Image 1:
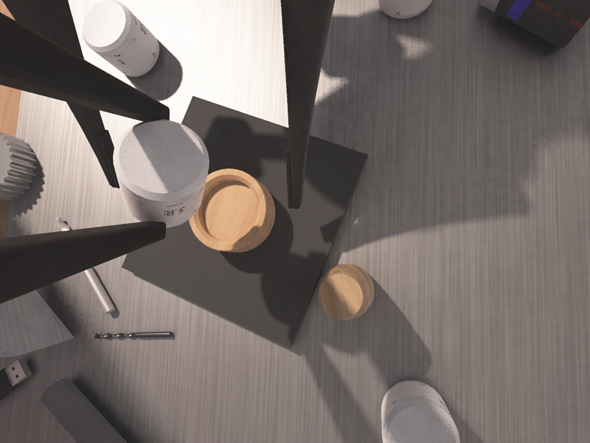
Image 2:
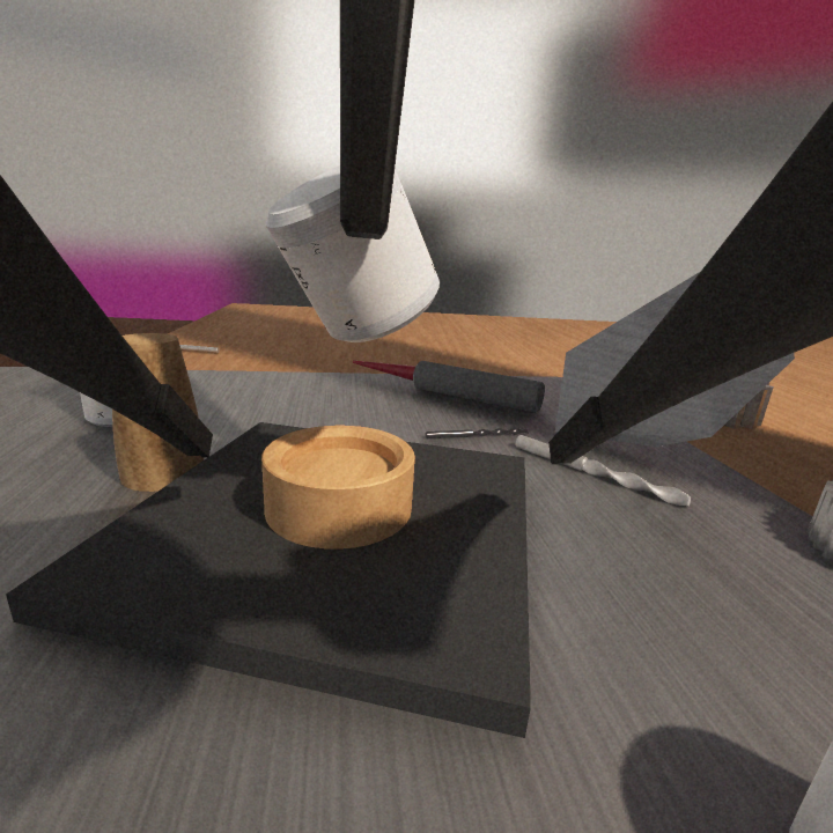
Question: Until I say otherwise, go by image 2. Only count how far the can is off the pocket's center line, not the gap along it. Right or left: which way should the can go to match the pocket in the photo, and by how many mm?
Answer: Left, 11.6 mm
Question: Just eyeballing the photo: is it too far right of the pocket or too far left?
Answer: It's too far right.
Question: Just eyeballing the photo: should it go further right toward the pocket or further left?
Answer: It should go further left.
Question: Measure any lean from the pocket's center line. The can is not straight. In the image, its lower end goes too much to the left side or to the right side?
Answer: right
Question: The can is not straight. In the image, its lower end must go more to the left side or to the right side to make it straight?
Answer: left
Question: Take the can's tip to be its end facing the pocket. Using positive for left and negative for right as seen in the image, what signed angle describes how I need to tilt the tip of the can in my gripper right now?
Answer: 27°
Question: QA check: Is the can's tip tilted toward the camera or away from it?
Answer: The tip is tilted 17° away from the camera.
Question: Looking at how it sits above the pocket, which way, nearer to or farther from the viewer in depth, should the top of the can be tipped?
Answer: Away from the viewer
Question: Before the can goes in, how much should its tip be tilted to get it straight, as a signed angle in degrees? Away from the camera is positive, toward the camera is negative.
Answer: -17°
